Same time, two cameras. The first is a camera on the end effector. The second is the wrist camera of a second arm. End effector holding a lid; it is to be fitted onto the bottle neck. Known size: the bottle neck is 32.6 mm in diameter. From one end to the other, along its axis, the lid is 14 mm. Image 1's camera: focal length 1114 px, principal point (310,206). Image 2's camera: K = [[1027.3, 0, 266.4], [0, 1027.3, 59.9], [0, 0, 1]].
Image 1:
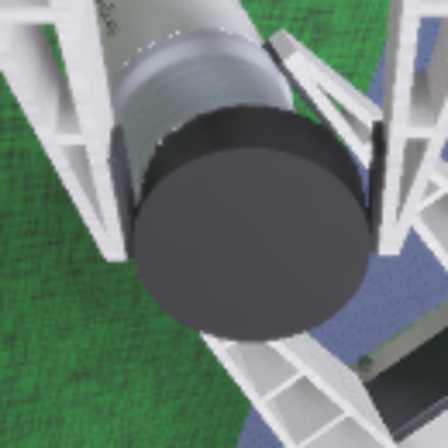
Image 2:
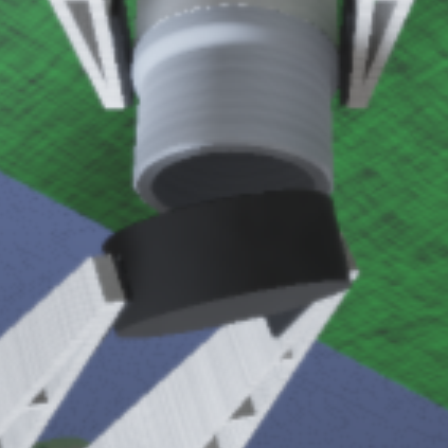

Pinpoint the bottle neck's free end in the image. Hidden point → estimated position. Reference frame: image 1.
(230,188)
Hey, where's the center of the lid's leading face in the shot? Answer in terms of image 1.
(253,202)
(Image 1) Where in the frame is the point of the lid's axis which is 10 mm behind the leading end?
(252,236)
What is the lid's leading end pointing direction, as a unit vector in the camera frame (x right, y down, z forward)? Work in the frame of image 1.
[-0.03, -0.55, 0.84]
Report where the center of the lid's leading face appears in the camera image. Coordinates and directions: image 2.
(218,223)
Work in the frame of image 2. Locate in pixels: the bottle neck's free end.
(233,189)
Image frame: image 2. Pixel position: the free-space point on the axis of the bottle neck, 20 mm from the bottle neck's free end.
(231,309)
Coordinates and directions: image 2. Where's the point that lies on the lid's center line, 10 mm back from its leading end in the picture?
(230,286)
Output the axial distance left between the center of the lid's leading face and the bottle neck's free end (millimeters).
6.1 mm
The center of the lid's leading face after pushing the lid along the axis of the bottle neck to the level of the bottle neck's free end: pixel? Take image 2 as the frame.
(219,188)
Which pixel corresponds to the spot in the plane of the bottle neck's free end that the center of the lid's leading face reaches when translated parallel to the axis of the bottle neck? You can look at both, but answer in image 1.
(243,181)
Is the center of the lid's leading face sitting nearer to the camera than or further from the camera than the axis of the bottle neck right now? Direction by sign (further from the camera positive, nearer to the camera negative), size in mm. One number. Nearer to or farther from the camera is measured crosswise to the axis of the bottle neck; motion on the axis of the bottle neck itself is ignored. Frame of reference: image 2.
-0.3
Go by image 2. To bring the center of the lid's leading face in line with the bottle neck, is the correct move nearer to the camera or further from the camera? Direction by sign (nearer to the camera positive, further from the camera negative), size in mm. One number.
-0.3
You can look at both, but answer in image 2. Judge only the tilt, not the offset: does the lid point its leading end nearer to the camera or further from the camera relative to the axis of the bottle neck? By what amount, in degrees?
Nearer, 12°
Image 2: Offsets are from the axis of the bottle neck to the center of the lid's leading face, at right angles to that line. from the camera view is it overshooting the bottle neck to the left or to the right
to the left
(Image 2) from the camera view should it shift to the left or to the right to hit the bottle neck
to the right
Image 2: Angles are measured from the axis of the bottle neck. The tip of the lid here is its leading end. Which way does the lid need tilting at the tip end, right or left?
Right
